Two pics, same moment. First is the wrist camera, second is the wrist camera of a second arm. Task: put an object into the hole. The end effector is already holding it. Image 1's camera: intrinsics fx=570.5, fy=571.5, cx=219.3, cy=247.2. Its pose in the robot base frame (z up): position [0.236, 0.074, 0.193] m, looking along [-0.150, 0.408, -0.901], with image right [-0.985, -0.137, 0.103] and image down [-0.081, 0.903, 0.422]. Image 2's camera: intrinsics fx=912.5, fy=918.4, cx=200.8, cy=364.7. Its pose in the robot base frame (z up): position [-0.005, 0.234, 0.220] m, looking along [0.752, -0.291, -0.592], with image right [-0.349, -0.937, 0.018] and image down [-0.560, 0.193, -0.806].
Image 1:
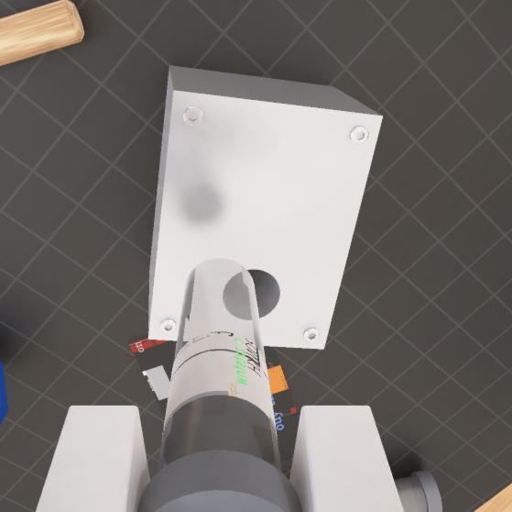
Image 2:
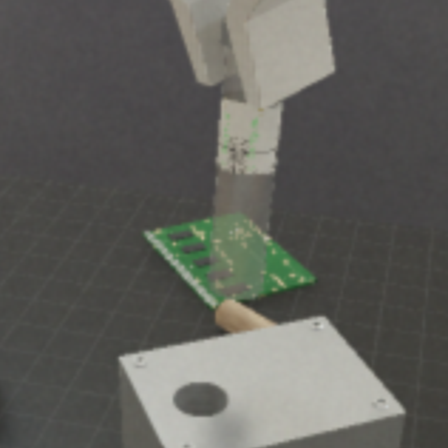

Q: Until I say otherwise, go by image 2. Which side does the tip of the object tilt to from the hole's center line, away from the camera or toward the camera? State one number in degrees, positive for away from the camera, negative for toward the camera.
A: -8

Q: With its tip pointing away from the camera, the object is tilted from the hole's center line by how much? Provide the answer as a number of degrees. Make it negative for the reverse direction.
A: -8

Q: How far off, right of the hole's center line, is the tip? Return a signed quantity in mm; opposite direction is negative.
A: +9.2

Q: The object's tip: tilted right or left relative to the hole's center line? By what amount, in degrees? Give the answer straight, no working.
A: left, 3°

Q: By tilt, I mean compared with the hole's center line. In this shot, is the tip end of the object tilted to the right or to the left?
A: It's tilted to the left.

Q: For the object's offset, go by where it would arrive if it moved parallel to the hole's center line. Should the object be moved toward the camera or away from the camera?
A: toward the camera

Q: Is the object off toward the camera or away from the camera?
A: away from the camera
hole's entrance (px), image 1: [251, 295]
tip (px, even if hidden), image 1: [219, 289]
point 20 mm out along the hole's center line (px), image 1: [263, 332]
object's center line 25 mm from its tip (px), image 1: [219, 338]
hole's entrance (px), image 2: [200, 399]
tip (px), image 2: [234, 289]
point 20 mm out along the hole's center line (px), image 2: [202, 345]
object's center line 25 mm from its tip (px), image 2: [242, 210]
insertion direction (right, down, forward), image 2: [-0.02, 0.81, 0.59]
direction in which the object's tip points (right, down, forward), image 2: [-0.07, 0.88, 0.47]
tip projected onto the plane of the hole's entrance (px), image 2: [231, 362]
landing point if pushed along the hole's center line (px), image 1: [209, 242]
